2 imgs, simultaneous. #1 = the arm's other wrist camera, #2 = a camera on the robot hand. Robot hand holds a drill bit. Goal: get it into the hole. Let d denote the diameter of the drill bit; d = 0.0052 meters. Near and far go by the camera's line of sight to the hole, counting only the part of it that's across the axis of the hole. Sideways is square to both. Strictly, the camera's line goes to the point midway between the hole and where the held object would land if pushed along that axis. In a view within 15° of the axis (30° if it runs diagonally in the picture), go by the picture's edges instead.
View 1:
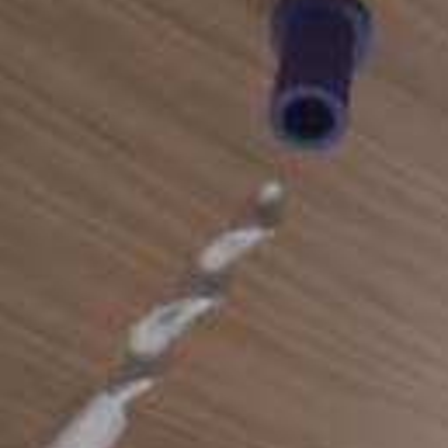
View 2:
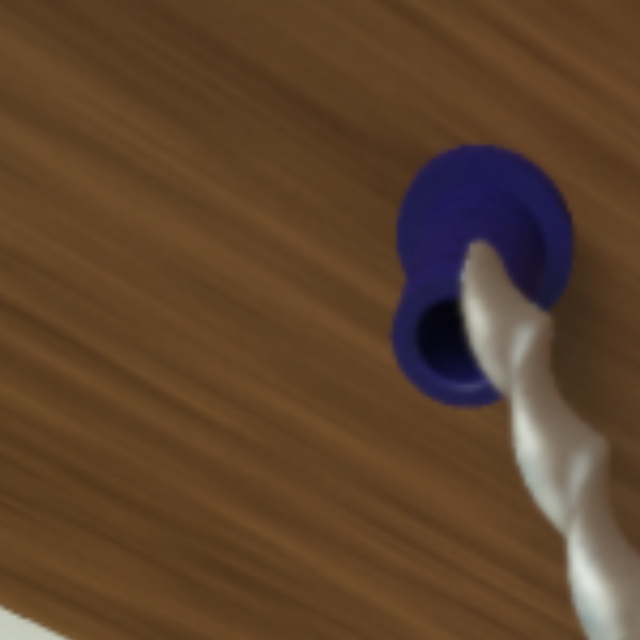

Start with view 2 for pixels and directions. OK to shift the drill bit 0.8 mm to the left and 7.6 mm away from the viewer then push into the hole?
No. Tilt the drill bit's tail end 19° to the left and 3° toward the viewer, pivoting on its leading end. Then make that move, and push it straight in.
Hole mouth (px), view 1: [307, 119]
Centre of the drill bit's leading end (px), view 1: [275, 200]
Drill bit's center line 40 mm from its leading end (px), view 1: [84, 430]
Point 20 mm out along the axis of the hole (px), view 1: [290, 240]
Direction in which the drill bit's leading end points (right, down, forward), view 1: [0.28, -0.38, 0.88]
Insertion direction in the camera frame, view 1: [0.00, -0.55, 0.83]
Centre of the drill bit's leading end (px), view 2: [488, 277]
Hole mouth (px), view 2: [459, 344]
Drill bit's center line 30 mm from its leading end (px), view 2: [614, 573]
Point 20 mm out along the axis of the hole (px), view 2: [424, 483]
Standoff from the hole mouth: 6.1 mm
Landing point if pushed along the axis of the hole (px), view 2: [497, 241]
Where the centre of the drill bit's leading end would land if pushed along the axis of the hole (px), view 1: [281, 166]
